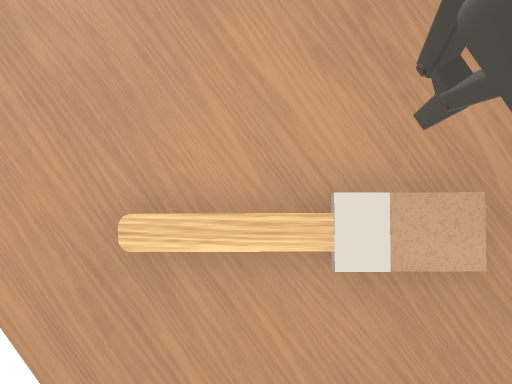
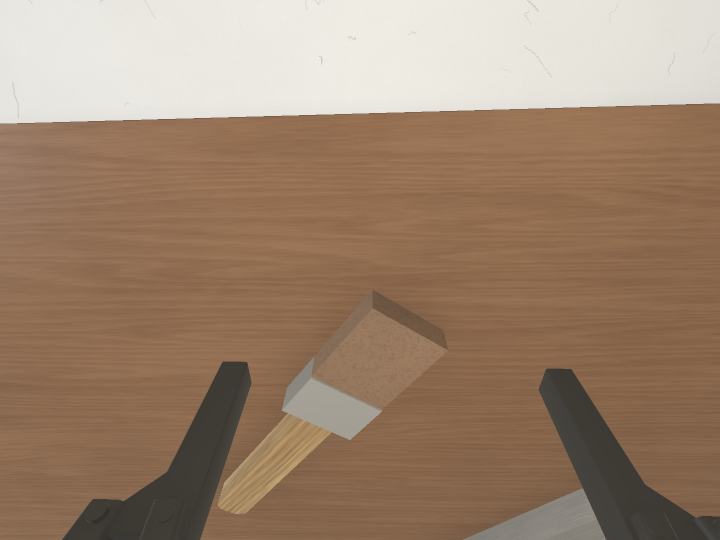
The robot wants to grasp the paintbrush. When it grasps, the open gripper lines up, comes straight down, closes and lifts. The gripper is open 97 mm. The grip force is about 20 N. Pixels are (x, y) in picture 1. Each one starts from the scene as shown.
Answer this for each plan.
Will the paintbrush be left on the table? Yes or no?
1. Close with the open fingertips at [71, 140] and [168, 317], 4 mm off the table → Yes
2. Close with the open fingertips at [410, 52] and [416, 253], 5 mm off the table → Yes
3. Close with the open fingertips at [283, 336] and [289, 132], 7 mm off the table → No
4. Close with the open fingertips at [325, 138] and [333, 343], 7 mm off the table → No
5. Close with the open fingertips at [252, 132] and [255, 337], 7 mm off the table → No
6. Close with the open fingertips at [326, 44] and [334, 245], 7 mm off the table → Yes
